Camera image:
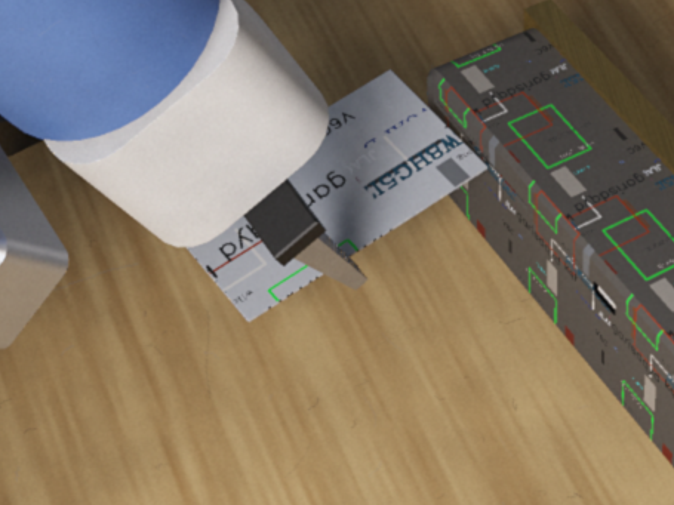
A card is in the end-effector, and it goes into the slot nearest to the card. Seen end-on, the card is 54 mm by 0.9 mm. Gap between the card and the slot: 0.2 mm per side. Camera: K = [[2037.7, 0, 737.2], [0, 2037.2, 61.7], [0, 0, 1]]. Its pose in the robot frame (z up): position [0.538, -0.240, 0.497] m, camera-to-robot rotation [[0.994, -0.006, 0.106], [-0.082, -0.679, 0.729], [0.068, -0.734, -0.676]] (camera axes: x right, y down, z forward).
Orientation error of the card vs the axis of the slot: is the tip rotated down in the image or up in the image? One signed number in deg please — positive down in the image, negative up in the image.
-9
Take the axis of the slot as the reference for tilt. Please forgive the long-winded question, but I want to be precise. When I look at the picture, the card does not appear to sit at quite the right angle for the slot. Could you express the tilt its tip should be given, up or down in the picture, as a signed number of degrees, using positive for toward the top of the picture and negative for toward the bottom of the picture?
-9°
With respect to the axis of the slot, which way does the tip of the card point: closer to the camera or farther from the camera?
Closer
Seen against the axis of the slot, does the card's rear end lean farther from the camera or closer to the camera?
Farther
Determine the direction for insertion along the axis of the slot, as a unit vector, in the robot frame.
[0.85, 0.52, 0.00]
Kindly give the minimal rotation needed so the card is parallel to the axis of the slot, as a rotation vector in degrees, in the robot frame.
[-4, 7, -4]
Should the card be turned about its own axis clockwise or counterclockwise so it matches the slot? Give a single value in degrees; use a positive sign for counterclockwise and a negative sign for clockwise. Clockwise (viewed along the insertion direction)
1
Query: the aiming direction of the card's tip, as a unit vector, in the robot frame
[0.81, 0.57, 0.15]
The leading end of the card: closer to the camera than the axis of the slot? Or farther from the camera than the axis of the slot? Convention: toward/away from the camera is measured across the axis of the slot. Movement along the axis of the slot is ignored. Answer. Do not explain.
Farther
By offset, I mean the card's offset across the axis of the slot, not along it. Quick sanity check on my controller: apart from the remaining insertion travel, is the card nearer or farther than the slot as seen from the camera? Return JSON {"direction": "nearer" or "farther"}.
{"direction": "farther"}
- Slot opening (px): (479, 152)
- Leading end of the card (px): (438, 117)
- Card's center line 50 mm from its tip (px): (303, 201)
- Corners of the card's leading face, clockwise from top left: (393, 71), (485, 163), (485, 165), (393, 73)
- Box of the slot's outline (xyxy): [436, 101, 523, 205]
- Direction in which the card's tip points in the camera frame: [0.76, -0.50, 0.41]
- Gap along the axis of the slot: 3.2 mm
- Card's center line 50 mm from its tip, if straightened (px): (294, 178)
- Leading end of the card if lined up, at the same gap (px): (470, 156)
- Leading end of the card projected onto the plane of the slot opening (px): (447, 113)
